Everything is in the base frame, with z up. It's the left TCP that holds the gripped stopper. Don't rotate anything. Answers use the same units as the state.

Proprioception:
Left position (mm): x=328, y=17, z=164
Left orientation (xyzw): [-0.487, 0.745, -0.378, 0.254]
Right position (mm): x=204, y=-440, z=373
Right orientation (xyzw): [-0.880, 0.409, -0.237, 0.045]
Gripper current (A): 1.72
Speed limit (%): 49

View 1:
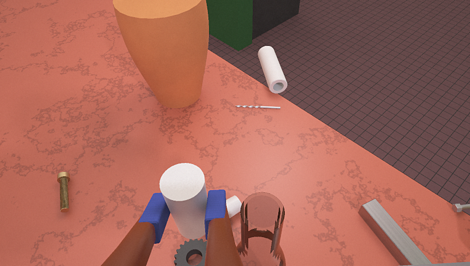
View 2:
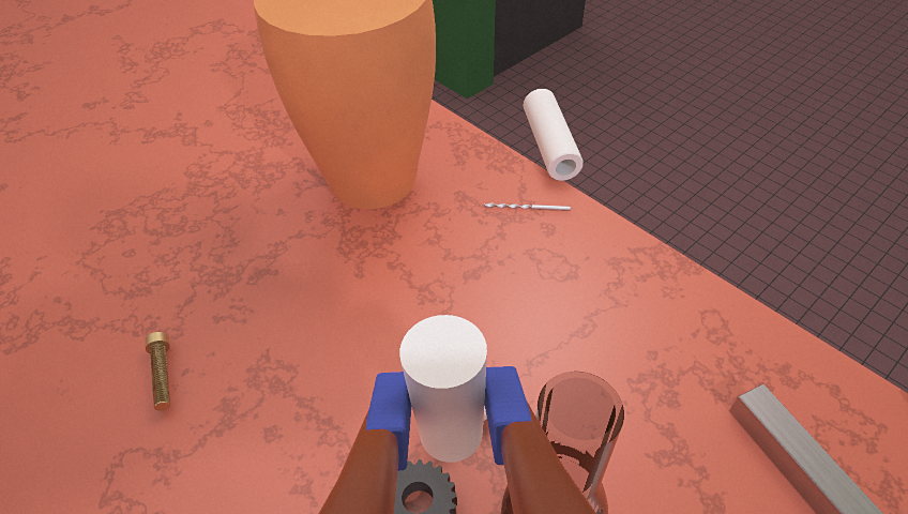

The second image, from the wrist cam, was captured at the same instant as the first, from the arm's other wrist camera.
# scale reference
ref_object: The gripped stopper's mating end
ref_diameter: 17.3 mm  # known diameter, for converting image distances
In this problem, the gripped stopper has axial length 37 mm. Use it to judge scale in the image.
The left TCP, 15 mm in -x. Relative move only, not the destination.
x=-15, y=0, z=0
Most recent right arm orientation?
[-0.880, 0.409, -0.237, 0.045]
